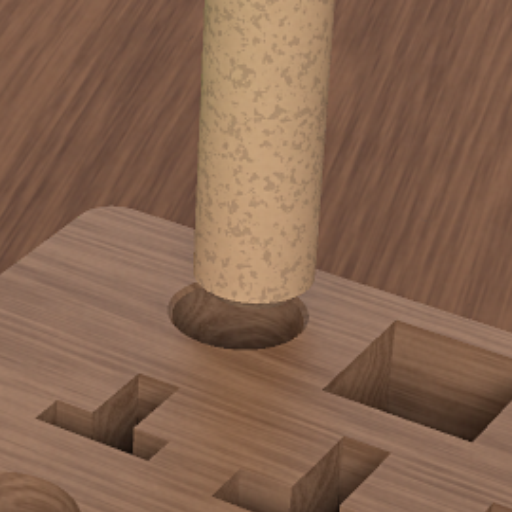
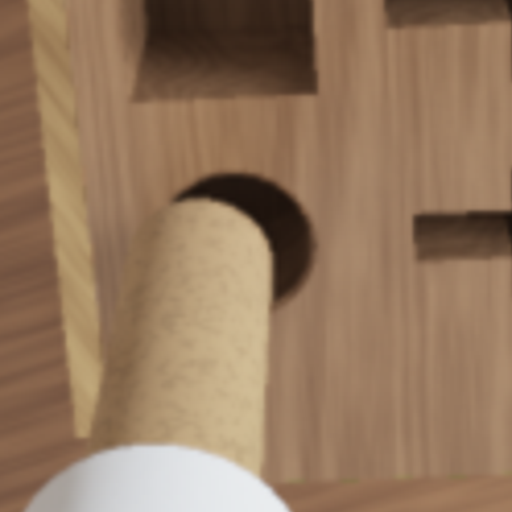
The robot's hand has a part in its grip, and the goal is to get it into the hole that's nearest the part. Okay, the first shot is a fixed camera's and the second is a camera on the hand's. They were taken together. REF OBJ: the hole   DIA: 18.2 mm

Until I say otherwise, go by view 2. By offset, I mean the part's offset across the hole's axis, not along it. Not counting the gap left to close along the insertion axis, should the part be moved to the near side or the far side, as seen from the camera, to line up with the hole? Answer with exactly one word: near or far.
near
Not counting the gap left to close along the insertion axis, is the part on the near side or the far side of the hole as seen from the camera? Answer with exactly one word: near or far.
far
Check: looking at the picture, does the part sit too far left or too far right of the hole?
Too far left
